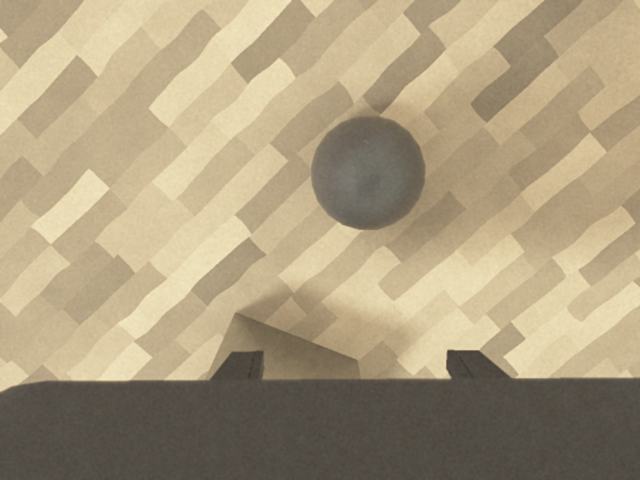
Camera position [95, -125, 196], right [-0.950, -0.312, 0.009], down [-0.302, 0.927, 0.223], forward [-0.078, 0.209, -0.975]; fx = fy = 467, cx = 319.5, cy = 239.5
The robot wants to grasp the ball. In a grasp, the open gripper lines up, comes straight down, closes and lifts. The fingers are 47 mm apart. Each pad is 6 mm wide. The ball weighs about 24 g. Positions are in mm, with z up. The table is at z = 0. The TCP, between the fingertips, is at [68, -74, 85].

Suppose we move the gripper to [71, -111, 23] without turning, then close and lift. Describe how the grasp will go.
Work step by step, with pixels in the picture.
Open fingertips: [303, 193] and [430, 192]
Their height above the table: 23 mm
Way in: clear.
The fingers overlap it by 18 mm from their tips.
Width at the pads: 40 mm
Once gripped, the pads press on it about 20° from head-on.
Weight: about 24 g
Center of mass: [367, 173], 7 mm horizontally from the middle of where it's gripped
The pads can hold that.
Answer: It's held firmly, and lifts cleanly.

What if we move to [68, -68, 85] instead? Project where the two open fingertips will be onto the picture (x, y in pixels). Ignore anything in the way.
[257, 381] and [436, 380]

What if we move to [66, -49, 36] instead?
[265, 357] and [390, 356]

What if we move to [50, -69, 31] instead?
[321, 317] and [445, 317]

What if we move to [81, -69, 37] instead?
[239, 297] and [369, 296]
